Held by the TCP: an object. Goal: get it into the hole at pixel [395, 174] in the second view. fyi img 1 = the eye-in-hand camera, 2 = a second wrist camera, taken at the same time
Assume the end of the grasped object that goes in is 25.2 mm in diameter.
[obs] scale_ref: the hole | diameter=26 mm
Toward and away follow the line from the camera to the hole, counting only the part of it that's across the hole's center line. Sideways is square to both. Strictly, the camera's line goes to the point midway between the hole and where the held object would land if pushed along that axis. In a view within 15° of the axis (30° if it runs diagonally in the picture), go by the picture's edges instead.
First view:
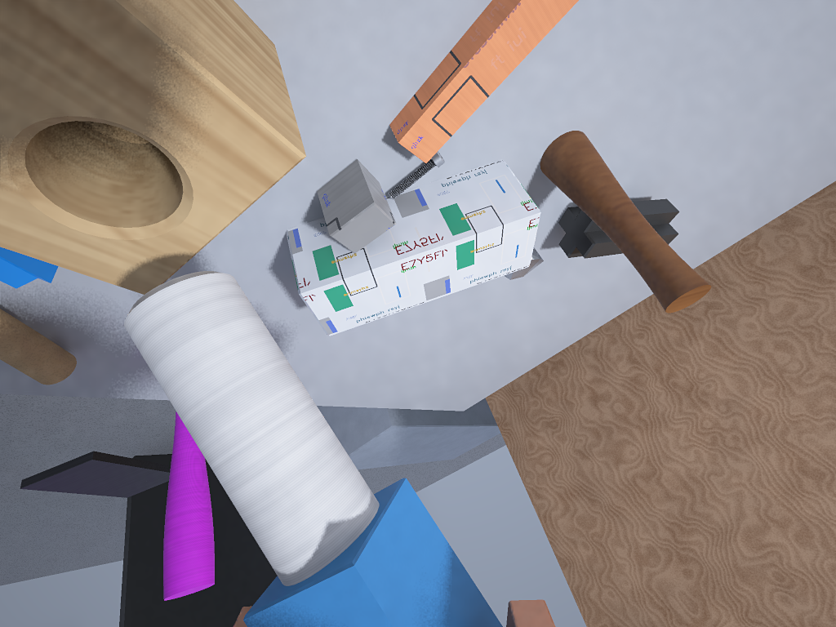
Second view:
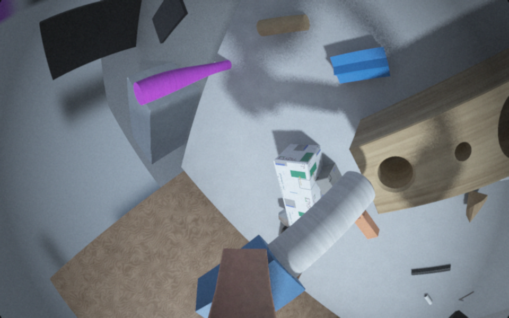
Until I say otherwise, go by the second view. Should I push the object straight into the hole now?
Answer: Not yet. Swing the object's tail end 24.9 degrees to the right and 17.0 degrees nearer to the camera, pivoting on its tip. Move the object 22.3 mm to the right and 1.2 mm nearer to the camera. Then push it straight in.
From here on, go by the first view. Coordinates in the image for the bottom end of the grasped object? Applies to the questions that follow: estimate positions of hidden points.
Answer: x=180, y=296
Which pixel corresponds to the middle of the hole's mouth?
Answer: x=110, y=186
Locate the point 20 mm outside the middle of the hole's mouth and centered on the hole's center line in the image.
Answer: x=100, y=256
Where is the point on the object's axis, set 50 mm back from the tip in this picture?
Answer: x=292, y=475
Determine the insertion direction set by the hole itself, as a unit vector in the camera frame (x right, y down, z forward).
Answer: [-0.31, -0.80, 0.51]
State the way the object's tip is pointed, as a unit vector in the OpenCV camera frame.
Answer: [-0.56, -0.83, 0.06]
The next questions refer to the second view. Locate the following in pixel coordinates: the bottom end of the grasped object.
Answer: x=361, y=184
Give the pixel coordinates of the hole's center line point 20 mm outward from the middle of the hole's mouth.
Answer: x=394, y=194
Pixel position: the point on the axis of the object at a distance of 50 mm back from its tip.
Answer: x=304, y=242
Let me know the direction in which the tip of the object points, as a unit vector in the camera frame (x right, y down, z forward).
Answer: [0.77, -0.62, 0.16]
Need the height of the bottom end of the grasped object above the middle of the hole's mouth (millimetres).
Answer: 14.0 mm
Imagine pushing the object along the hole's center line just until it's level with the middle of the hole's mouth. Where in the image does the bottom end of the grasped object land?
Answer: x=364, y=171
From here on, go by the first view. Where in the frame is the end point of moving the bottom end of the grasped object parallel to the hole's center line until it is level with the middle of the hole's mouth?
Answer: x=179, y=254
